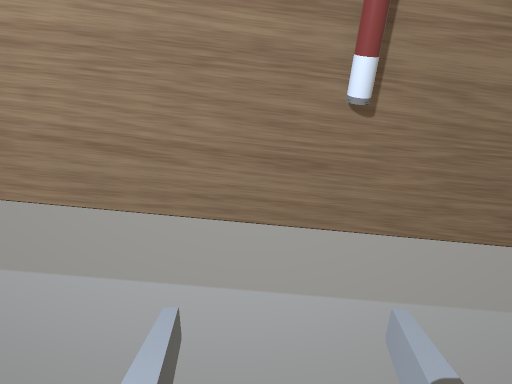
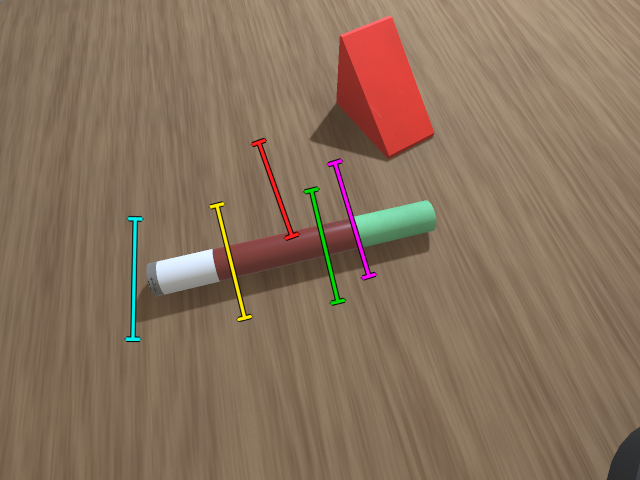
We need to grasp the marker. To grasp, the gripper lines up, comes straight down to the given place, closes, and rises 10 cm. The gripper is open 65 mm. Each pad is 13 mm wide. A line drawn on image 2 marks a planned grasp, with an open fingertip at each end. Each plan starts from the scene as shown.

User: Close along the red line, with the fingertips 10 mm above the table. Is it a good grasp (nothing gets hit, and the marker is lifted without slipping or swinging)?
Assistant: No.

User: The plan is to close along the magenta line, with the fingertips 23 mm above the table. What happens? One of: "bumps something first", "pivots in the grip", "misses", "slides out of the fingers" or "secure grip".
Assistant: misses

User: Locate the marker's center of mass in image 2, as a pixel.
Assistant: (297, 246)

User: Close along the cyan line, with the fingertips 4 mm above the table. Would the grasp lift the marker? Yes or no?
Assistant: No
